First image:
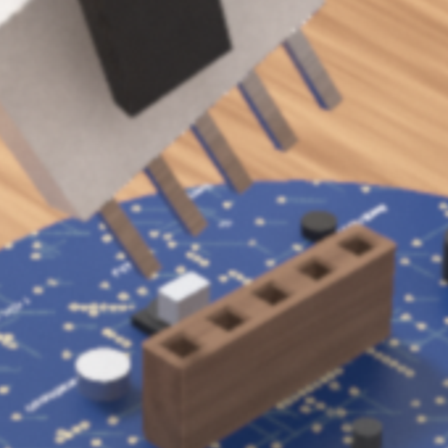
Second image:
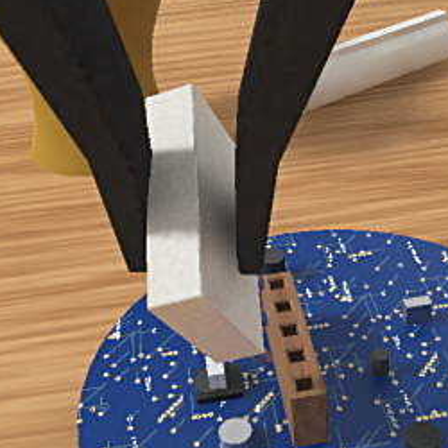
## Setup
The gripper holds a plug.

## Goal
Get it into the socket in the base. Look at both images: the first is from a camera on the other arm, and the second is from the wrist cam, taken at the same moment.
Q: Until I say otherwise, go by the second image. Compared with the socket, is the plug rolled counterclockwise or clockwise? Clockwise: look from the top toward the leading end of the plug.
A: Clockwise

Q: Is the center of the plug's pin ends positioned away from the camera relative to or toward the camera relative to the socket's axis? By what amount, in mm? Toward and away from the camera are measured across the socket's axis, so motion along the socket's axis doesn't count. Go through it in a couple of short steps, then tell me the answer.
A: The second image: leading end at (258, 285), socket at (290, 328)
The first image: leading end at (242, 186), socket at (272, 292)
Let g be the gap along the axis, d the offset away from the second image's camera, and s the offset to the right in the second image
s ≈ -5.7 mm
In the second image it looks 9.2 mm out along the axis: 0.74 g + 0.67 d + 0.02 s = 9.2
In the first image it looks -4.1 mm across the axis (right is positive): 0.76 d + 0.65 s = -4.1
Solving: g = 13.1 mm, d = -0.5 mm
Answer: Toward, 0.5 mm

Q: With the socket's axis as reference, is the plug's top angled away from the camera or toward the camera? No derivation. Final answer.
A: Toward

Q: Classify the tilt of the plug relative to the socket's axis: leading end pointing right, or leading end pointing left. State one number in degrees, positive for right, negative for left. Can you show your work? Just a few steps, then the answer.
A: Leading end at (258, 285)
30 mm back along its center line: (195, 214)
If it were straight, that would be at (245, 156)
The difference has a component of 52.1 px left
At about 5.72 px/mm, that's 52.1 / 5.72 = 9.1 mm
Its top leans asin(9.1 / 30) = 18° that way, so its leading end points right
Answer: 18

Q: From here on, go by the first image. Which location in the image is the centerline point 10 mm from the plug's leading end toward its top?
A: (202, 126)

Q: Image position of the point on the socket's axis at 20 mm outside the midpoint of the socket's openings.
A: (276, 156)

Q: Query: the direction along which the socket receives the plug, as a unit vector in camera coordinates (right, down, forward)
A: [-0.03, 0.78, 0.63]

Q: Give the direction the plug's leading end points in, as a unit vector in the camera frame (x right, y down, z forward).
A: [0.46, 0.67, 0.57]

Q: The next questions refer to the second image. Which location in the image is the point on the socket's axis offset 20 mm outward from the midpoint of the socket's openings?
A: (284, 254)

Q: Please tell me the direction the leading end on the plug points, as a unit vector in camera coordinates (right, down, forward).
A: [0.35, 0.44, 0.83]

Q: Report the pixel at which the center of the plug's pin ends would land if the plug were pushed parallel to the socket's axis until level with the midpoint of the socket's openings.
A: (263, 332)

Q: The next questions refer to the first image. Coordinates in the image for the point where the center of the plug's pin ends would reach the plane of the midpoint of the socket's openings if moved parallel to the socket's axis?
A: (240, 274)
